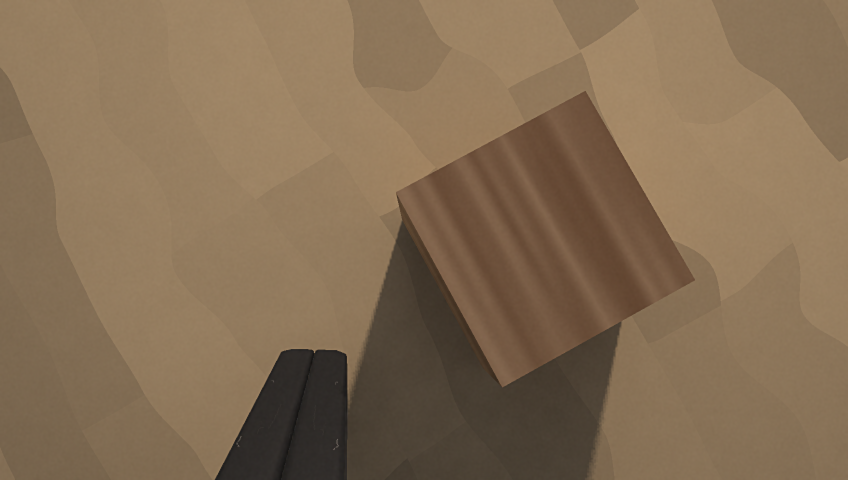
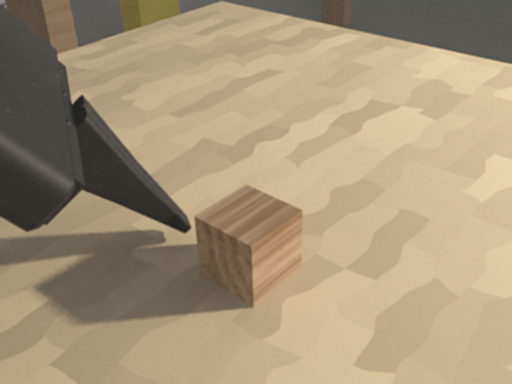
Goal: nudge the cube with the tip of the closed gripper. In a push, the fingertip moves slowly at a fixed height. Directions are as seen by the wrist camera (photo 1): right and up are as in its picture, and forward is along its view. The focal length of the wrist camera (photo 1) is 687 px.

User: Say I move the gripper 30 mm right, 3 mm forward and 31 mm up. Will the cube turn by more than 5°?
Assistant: Yes
